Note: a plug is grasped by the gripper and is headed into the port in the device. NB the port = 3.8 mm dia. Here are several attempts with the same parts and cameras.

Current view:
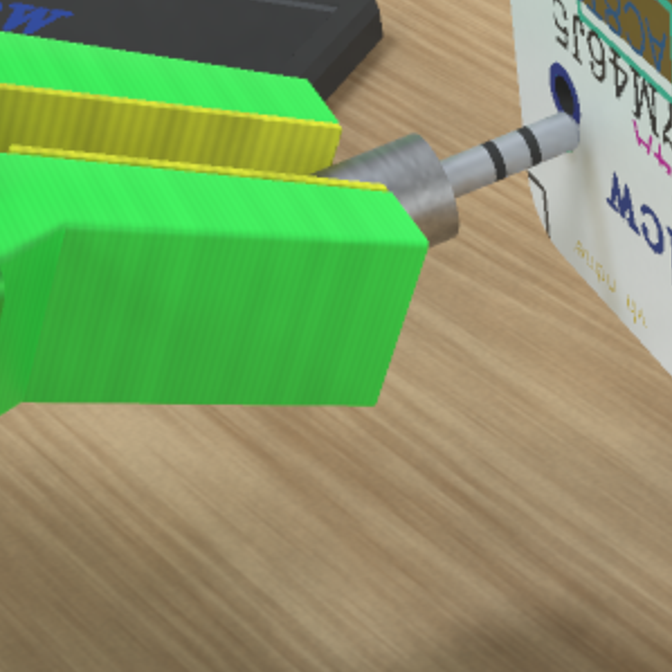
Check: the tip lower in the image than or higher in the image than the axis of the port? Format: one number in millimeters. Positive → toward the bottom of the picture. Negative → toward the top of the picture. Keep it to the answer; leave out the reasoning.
2.9
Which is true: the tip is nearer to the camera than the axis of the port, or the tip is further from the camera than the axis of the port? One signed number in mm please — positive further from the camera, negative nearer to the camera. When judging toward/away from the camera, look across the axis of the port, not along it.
-2.2
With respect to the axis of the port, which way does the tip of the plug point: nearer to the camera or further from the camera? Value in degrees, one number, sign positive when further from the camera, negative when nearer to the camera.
1
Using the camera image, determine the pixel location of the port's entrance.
(564, 95)
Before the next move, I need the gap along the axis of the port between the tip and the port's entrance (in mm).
1.0

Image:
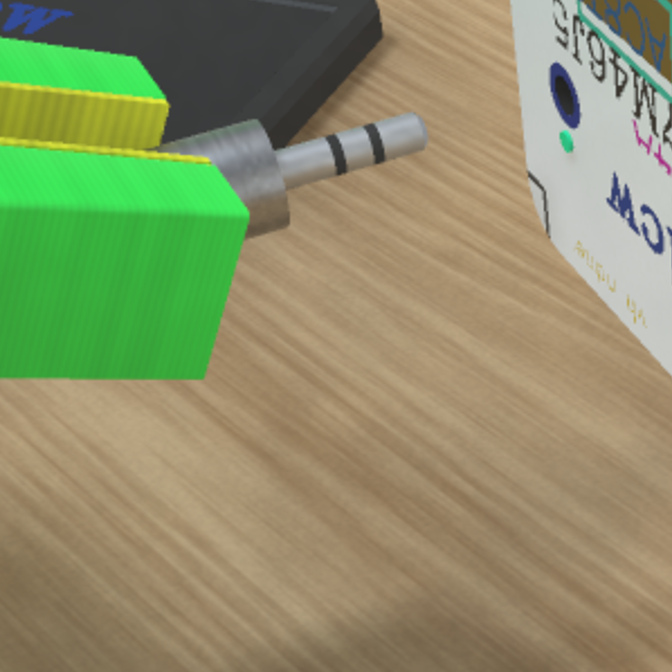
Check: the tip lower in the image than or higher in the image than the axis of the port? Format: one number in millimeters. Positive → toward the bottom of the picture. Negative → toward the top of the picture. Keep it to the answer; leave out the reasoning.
-1.0
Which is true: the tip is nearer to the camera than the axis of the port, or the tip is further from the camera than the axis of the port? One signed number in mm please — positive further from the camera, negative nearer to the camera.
0.9
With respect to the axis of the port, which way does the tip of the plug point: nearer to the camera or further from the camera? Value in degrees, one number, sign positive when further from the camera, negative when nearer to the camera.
-3
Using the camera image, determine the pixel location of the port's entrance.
(564, 95)
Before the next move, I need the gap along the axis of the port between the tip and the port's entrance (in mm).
13.2

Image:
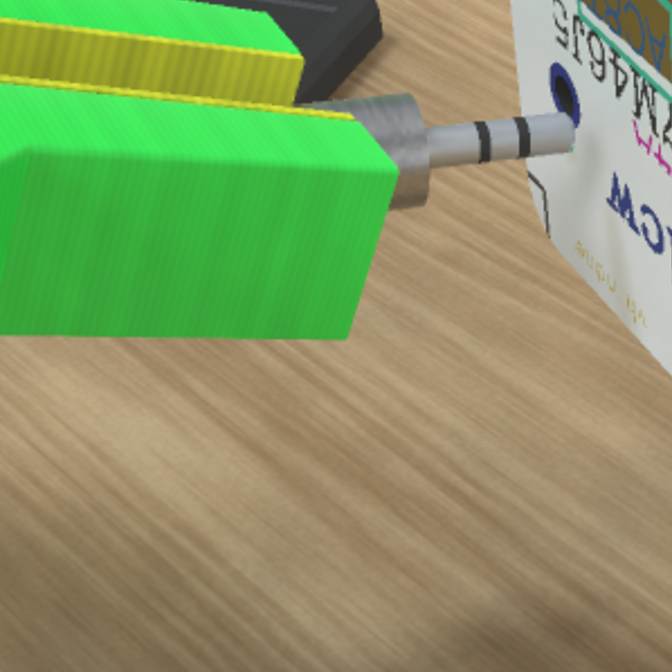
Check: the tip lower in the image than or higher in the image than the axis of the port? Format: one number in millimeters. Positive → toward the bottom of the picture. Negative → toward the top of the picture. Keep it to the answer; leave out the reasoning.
3.1
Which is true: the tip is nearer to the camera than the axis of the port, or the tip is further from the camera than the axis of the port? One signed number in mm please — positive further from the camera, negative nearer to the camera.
-5.8
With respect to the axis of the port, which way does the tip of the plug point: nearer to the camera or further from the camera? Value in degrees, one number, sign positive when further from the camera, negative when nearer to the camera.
-2
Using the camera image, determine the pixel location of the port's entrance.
(564, 95)
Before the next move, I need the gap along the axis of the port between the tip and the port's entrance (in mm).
2.7

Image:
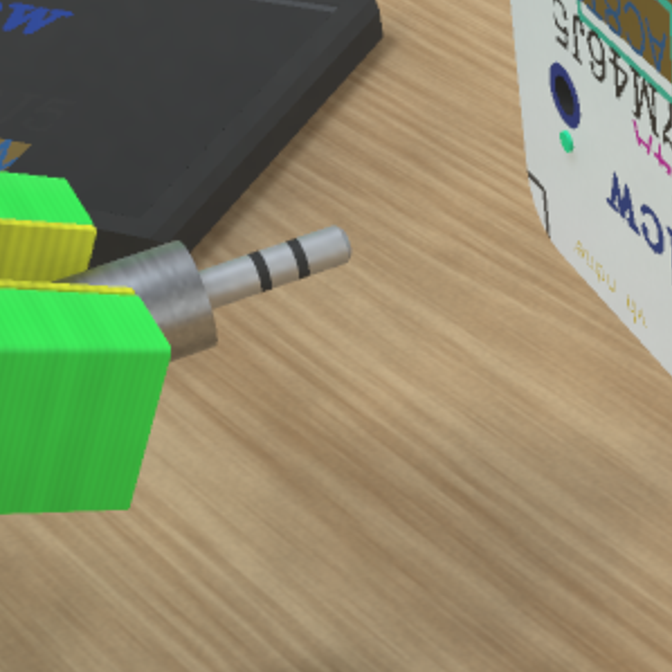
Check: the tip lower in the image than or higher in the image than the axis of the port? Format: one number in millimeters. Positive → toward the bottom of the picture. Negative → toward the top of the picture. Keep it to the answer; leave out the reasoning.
6.1
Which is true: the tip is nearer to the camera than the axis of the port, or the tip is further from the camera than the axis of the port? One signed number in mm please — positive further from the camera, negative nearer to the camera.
3.1
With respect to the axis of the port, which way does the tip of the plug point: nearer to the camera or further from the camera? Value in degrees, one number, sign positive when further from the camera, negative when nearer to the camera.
0
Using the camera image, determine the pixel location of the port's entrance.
(564, 95)
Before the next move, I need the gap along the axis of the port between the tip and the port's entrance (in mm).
22.5

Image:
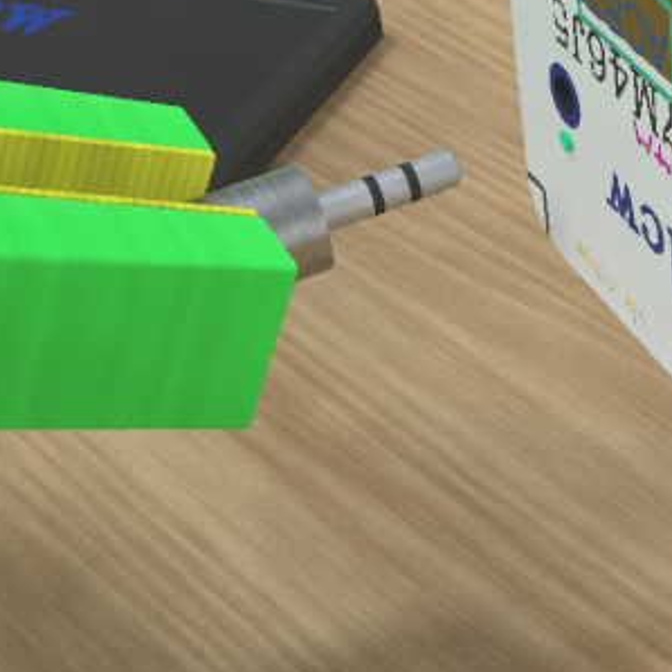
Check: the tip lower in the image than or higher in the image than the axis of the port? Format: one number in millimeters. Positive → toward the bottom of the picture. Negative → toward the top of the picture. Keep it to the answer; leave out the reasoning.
2.8
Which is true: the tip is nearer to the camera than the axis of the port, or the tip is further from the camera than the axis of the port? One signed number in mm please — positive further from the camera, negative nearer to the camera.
2.2
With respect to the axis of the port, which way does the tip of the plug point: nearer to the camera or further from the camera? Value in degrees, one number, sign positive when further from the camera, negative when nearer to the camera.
0
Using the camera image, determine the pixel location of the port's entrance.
(564, 95)
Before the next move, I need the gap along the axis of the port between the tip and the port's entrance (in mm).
10.9

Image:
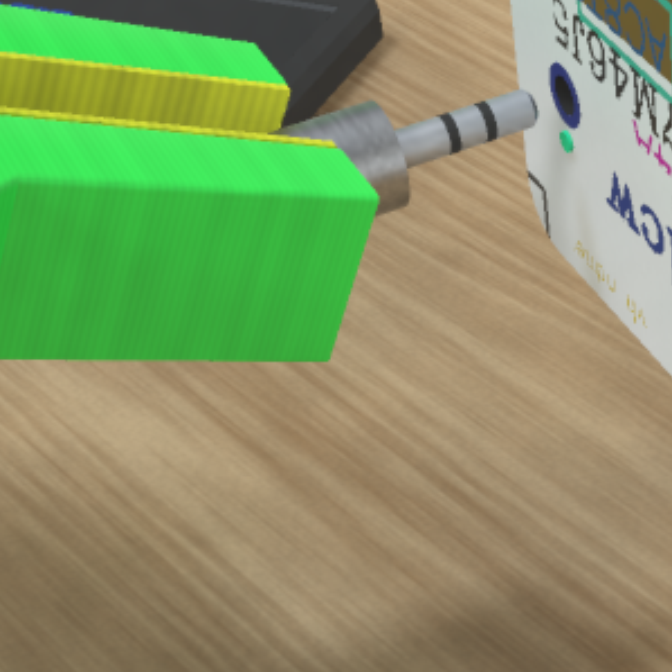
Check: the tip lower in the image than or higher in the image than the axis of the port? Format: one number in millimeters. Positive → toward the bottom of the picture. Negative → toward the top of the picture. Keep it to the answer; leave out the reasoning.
0.0
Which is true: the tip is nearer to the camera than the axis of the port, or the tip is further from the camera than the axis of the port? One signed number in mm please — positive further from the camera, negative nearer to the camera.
0.0
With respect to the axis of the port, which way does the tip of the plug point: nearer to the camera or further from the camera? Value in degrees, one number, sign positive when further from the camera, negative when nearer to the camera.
0
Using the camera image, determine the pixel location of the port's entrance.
(564, 95)
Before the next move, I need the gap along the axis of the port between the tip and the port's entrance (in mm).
3.3

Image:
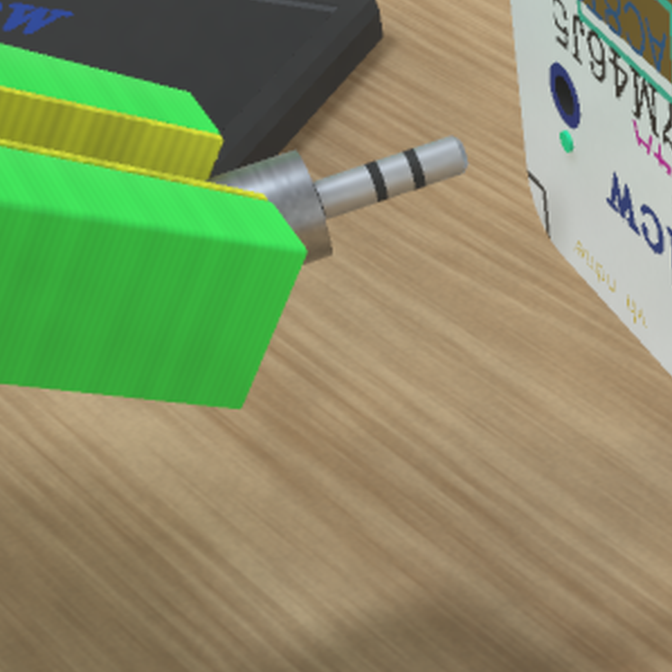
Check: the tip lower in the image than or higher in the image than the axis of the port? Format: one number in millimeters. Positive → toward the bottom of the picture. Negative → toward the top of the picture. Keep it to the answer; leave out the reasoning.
1.9
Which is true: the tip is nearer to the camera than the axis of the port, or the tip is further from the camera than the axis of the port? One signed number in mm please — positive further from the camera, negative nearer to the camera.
1.3
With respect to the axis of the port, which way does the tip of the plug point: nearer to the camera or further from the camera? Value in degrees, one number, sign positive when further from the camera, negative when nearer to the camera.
-7
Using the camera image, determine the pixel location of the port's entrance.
(564, 95)
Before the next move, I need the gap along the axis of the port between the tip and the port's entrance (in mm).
10.2

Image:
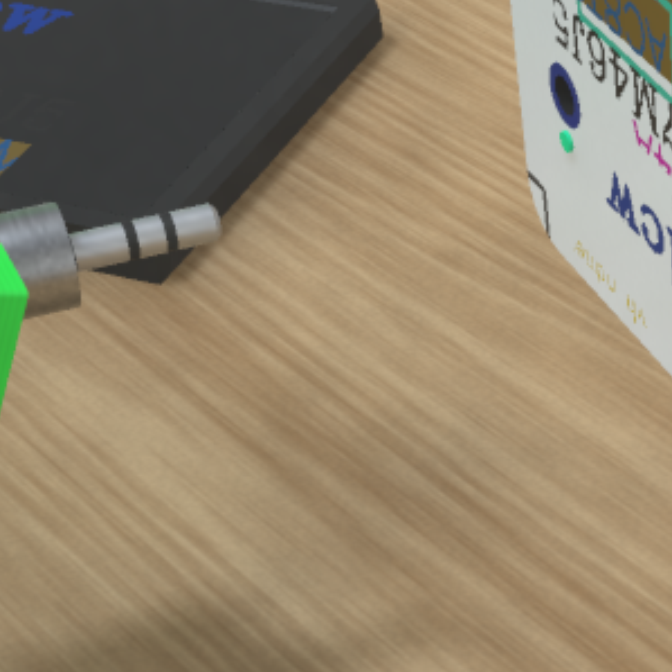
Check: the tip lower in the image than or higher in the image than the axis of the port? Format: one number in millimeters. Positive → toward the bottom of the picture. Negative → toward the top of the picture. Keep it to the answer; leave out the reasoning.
0.9
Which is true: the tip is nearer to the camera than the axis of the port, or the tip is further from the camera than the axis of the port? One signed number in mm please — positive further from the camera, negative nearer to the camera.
15.7
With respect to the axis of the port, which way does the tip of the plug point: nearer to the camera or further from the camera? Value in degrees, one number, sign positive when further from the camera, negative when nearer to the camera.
-1
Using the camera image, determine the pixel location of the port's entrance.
(564, 95)
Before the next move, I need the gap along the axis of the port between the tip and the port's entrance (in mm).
30.1
